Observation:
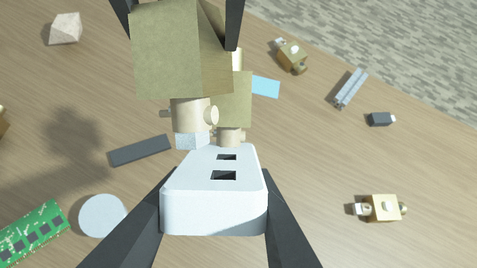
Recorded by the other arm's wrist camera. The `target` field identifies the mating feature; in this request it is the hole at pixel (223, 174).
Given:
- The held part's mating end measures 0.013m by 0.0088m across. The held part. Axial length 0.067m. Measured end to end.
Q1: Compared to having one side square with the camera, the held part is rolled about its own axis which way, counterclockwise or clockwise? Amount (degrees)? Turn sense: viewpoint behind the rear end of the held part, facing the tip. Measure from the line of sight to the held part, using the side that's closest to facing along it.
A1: clockwise, 27°

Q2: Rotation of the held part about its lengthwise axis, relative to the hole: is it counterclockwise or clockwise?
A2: clockwise

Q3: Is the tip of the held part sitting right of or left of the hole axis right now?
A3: left

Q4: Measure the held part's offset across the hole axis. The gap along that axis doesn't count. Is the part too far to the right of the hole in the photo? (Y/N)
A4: N

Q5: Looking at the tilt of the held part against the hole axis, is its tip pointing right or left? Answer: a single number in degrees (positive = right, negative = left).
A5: +5

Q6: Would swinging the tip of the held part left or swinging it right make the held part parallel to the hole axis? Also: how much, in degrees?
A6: left, 5°

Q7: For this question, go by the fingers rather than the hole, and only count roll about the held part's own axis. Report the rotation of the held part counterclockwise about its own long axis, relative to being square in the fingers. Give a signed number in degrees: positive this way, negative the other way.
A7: -18
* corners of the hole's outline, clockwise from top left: x=214, y=170, x=234, y=170, x=234, y=179, x=211, y=179
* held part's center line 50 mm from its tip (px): x=183, y=19
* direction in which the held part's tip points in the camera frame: [0.05, 0.98, 0.17]
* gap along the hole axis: 11.9 mm
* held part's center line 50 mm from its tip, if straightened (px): x=194, y=20
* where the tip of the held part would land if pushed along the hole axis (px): x=193, y=174
